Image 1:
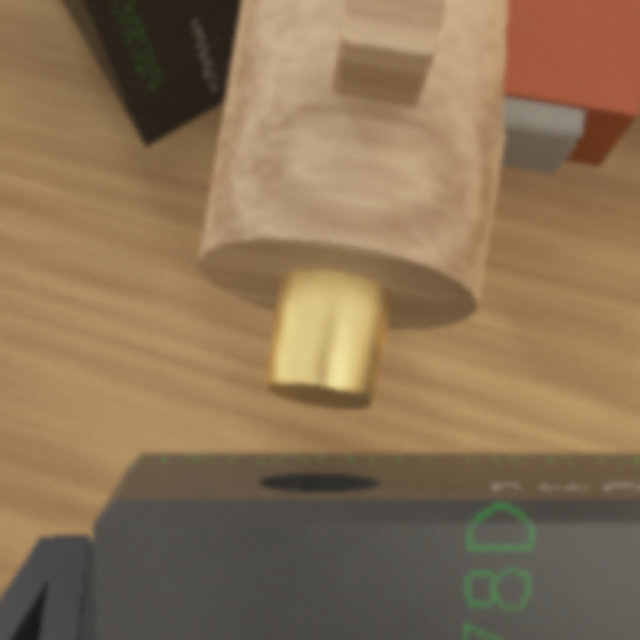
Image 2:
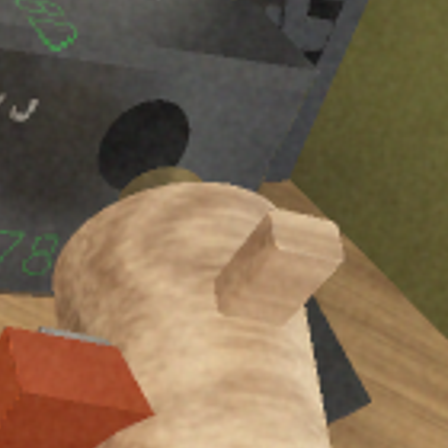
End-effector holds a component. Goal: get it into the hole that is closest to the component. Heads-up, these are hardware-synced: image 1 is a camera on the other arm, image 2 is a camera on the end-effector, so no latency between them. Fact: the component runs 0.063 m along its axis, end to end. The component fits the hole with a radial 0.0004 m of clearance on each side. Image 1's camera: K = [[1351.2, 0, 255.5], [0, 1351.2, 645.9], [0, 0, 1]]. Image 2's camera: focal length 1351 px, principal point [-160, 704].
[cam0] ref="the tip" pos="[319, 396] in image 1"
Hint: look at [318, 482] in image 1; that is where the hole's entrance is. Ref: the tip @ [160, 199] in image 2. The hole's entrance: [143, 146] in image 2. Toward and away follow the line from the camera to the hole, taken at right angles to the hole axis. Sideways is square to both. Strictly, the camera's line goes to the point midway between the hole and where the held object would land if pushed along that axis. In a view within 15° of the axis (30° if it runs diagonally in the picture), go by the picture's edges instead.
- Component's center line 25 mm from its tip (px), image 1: [372, 76]
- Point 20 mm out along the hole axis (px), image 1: [322, 208]
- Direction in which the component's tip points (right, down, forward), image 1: [-0.16, 0.99, -0.02]
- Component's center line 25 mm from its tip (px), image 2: [190, 418]
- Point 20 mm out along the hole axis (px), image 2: [229, 266]
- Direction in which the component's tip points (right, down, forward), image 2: [-0.01, -0.92, 0.40]
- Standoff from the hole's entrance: 6.4 mm
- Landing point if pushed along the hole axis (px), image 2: [135, 164]
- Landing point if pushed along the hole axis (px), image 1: [318, 478]
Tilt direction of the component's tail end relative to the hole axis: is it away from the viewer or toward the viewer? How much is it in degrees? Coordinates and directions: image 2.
Away, 2 degrees
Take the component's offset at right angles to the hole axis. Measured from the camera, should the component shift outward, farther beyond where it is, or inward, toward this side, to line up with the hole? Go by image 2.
Inward
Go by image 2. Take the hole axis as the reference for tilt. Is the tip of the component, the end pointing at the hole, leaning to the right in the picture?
Yes
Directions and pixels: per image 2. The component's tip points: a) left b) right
b
